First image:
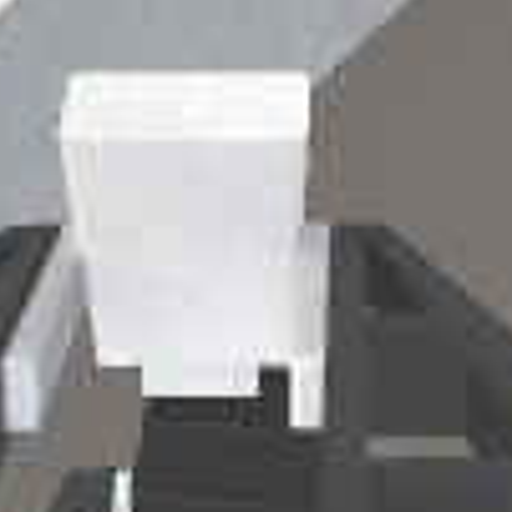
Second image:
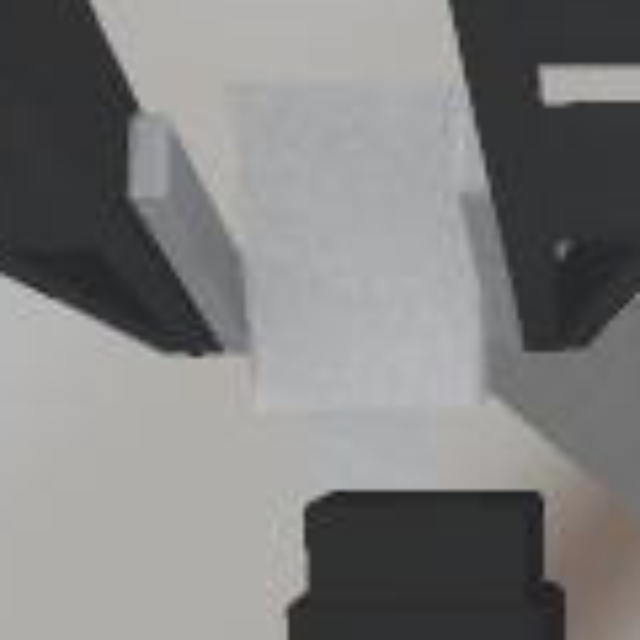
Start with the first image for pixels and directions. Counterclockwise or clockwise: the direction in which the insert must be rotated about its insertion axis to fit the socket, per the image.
clockwise

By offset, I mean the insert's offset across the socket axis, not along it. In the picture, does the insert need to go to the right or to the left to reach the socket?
It needs to go to the right.

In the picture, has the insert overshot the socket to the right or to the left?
It has overshot to the left.
